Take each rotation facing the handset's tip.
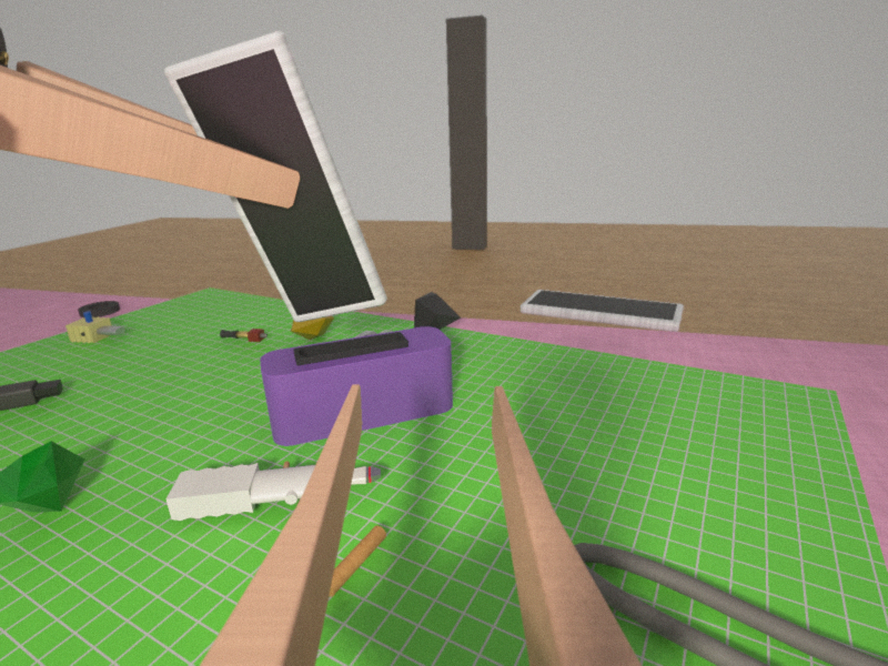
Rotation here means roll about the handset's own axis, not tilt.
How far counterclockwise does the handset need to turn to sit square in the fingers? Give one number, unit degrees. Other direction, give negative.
-25

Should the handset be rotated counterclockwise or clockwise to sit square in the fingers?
clockwise
